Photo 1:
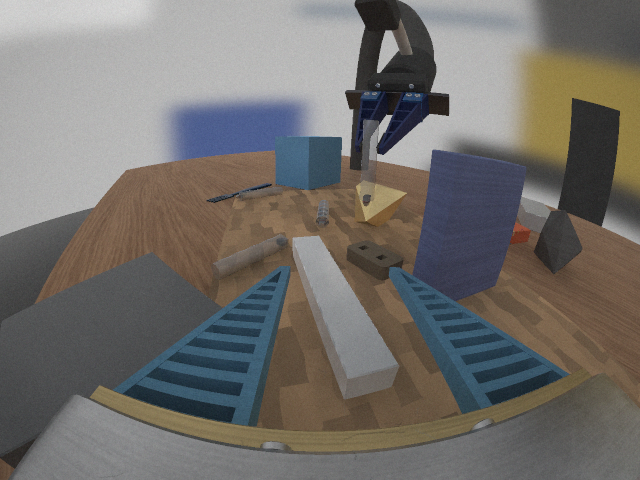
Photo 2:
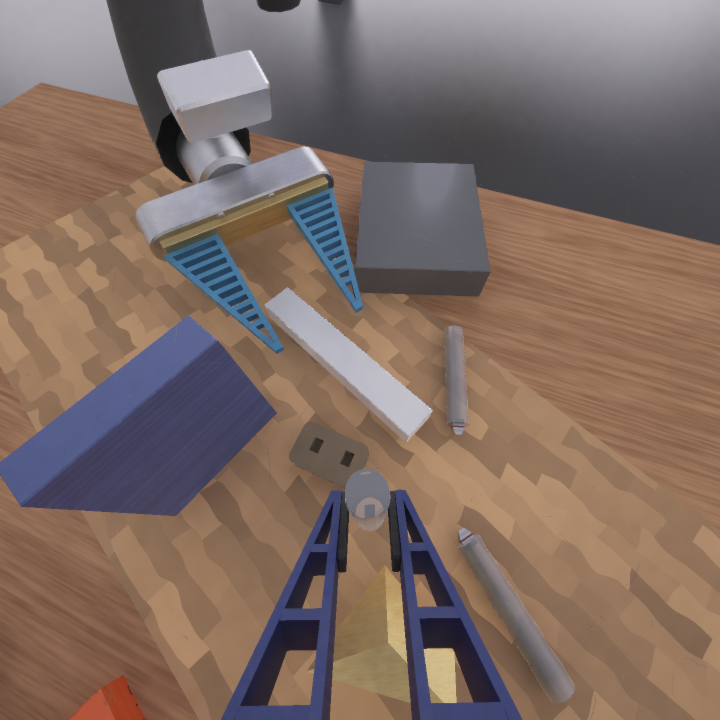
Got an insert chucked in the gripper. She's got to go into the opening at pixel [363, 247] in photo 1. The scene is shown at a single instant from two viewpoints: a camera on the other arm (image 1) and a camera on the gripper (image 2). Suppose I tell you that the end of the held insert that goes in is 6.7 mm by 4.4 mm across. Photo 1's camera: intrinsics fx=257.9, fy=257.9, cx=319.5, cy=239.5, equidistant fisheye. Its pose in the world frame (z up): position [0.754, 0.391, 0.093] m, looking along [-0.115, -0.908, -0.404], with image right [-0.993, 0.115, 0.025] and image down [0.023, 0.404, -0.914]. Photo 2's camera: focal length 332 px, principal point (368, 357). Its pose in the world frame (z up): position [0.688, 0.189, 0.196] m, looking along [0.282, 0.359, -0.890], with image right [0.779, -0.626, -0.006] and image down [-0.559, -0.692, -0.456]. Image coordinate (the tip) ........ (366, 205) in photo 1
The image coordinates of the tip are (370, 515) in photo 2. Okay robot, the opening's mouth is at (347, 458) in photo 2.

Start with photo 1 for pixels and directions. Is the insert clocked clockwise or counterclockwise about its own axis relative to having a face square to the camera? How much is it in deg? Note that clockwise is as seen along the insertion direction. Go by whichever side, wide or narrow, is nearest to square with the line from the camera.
Can't tell exactly from this view: somewhere between 65° clockwise and 7° clockwise. I'd look again from closer, or from another side.
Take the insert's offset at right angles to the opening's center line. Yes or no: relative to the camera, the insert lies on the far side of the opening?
Yes
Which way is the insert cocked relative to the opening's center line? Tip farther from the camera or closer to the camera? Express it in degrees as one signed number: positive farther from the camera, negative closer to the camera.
3
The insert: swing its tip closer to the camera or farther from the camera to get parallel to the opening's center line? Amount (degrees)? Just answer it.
Closer, 3°
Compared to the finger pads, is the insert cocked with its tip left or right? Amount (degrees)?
Left, 1°
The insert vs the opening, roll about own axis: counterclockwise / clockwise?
Counterclockwise
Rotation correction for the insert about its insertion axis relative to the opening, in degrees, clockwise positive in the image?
+24
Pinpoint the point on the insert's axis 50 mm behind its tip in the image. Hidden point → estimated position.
(370, 145)
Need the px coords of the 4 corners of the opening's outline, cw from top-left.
(357, 247), (365, 245), (369, 247), (362, 250)
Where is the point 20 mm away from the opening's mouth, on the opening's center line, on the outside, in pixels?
(366, 222)
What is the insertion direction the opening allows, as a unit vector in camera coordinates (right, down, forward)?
[-0.03, 0.91, 0.40]
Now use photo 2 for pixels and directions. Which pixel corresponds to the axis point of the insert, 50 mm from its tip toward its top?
(368, 501)
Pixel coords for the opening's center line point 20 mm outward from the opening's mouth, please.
(344, 451)
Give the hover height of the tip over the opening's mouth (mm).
24 mm
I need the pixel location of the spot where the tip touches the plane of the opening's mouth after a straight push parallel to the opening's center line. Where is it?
(370, 516)
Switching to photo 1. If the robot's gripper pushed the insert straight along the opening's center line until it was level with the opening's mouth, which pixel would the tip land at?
(363, 232)
